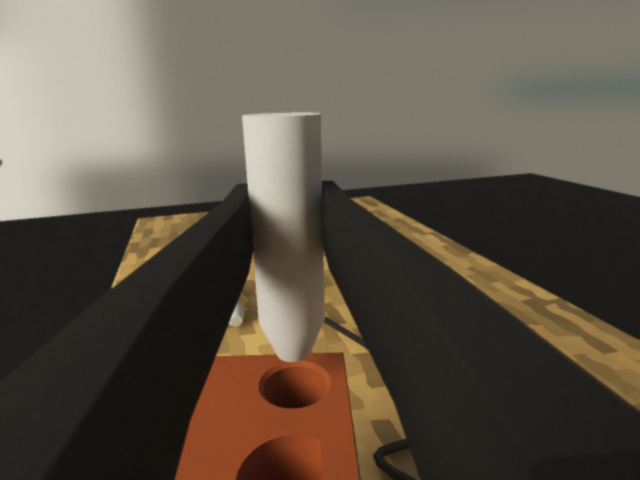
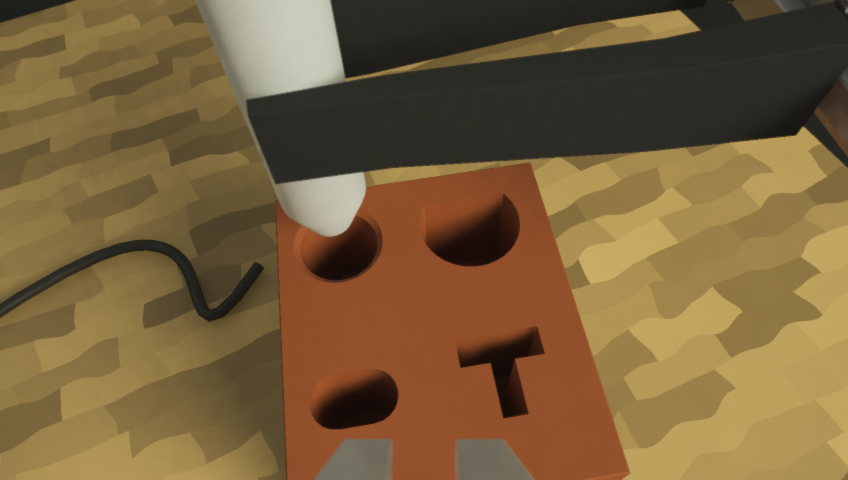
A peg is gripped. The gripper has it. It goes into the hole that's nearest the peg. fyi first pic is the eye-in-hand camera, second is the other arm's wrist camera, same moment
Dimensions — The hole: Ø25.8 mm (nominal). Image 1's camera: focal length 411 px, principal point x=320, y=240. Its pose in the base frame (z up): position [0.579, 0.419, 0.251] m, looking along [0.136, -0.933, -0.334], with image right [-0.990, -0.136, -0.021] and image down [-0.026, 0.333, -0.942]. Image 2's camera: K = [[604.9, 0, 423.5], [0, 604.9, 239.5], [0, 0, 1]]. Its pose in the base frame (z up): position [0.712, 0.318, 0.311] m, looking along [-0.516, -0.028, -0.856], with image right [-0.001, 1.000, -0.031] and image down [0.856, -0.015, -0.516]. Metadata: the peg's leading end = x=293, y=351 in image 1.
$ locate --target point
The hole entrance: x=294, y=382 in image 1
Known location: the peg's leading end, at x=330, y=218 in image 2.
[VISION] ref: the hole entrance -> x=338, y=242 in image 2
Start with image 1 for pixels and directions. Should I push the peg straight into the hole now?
Yes. It's lined up and straight, so slide it straight in.
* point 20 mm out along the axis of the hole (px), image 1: x=292, y=340
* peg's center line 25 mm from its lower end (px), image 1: x=290, y=294
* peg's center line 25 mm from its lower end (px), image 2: x=315, y=168
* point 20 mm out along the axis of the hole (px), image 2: x=328, y=208
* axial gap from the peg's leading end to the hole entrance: 14.7 mm
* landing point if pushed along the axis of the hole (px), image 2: x=338, y=242
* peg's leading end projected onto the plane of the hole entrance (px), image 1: x=295, y=382

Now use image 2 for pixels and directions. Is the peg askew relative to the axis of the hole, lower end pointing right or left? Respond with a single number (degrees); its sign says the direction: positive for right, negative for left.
0
